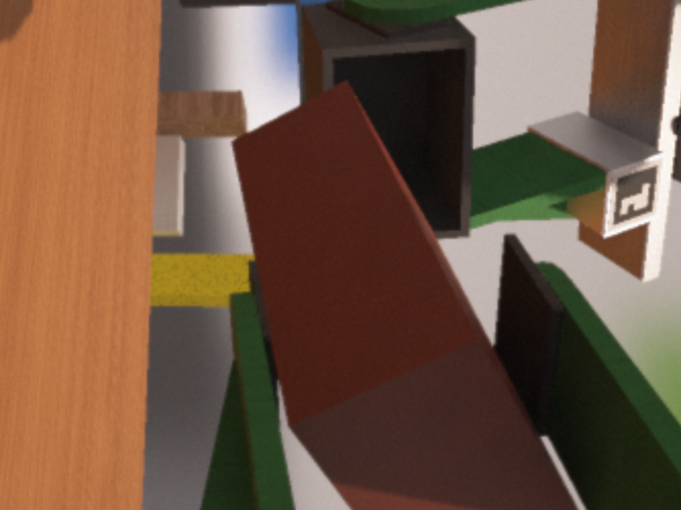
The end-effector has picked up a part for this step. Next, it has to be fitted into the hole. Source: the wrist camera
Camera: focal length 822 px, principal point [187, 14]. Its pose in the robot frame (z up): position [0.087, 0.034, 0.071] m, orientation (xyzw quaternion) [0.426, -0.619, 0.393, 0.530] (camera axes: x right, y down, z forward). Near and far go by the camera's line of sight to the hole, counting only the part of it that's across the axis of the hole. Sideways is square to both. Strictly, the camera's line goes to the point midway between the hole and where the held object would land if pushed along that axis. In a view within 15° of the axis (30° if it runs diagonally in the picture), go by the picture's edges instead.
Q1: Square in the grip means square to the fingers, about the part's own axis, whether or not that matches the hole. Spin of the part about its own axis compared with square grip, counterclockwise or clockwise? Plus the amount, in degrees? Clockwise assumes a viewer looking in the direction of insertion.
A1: Counterclockwise, 26°

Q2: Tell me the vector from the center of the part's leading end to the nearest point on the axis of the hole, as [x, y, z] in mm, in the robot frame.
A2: [-0.3, -1.8, 14.2]

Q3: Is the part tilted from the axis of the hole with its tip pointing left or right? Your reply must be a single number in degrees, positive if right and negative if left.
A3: -1

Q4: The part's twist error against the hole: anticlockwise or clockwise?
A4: The twist error is anticlockwise.

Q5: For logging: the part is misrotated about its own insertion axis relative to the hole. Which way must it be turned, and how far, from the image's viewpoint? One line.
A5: clockwise 26 degrees

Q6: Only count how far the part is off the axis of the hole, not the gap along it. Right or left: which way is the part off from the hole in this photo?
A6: It's off to the left.

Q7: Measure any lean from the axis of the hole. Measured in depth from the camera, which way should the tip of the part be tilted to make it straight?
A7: Away from the camera

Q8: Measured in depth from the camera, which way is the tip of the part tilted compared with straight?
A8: Toward the camera

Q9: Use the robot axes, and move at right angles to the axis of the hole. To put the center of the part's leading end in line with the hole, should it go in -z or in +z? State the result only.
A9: +z

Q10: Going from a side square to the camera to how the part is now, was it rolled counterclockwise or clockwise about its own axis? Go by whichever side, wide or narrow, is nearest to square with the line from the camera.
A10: Counterclockwise
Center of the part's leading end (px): [335, 187]
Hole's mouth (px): [399, 147]
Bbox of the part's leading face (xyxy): [230, 80, 432, 283]
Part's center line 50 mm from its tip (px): [431, 439]
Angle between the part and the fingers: 0°
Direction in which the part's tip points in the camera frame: [-0.06, -0.39, 0.92]
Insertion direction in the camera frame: [-0.01, -0.32, 0.95]

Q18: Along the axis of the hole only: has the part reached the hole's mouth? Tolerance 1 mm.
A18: No
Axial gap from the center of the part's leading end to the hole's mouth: 13.0 mm
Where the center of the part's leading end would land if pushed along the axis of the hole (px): [322, 151]
